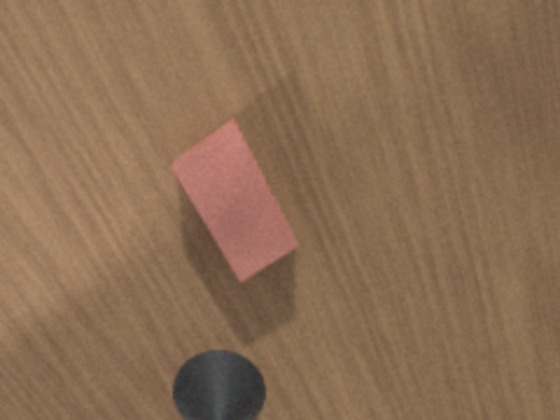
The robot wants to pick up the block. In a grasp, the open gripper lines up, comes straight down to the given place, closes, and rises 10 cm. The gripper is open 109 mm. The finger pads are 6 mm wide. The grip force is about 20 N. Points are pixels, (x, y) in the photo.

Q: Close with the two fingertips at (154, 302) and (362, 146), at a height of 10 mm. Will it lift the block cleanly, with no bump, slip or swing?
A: Yes
